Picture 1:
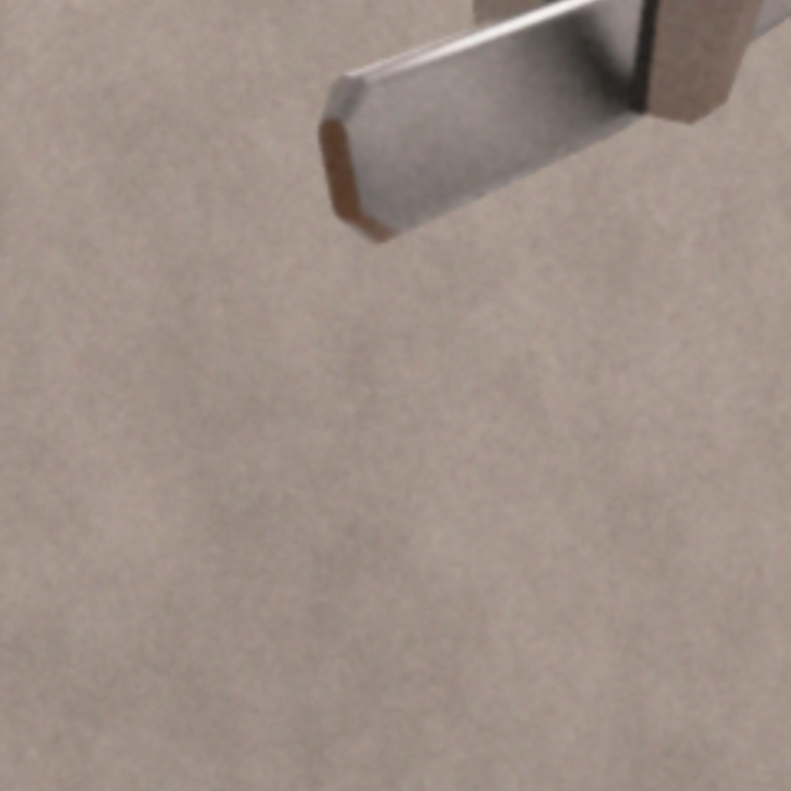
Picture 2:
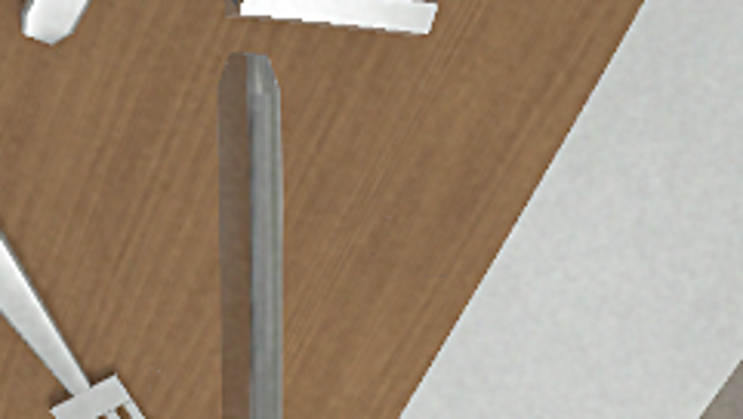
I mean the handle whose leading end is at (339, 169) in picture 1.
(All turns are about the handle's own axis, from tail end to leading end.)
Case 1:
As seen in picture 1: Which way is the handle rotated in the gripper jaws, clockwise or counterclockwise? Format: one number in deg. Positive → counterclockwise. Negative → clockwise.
19
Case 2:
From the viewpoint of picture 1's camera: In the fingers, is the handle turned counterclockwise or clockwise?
Counterclockwise
